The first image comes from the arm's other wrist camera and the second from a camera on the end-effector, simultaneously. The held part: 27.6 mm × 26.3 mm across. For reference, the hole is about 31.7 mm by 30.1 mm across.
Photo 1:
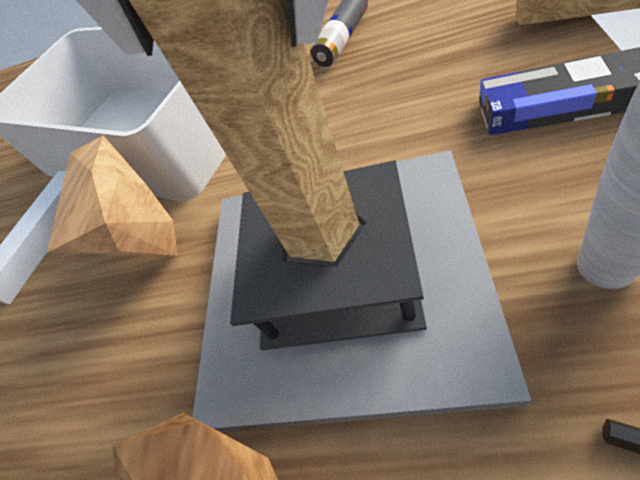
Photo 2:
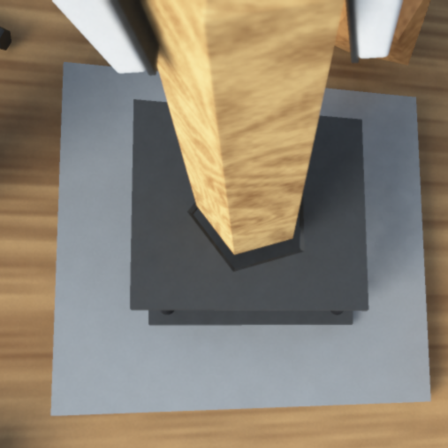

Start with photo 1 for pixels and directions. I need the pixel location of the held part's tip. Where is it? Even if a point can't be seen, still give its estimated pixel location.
[321, 233]
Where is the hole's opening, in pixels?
[319, 231]
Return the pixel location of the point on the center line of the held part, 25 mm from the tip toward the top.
[301, 189]
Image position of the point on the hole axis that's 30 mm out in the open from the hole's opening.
[294, 176]
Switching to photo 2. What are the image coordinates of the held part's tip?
[250, 209]
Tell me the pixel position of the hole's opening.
[253, 214]
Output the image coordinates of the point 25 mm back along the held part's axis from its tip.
[249, 172]
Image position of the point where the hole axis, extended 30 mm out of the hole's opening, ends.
[252, 170]
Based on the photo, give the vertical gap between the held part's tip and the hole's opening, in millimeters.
0.2
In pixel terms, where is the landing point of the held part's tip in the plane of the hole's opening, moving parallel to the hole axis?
[250, 209]
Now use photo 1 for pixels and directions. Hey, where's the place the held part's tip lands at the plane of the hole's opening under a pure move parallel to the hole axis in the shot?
[321, 233]
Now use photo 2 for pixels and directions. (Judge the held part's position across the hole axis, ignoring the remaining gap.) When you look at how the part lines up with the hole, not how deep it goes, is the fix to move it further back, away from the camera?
No
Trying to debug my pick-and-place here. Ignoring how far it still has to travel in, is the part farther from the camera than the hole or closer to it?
Farther
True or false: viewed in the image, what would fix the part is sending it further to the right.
True
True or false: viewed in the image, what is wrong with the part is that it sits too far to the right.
False
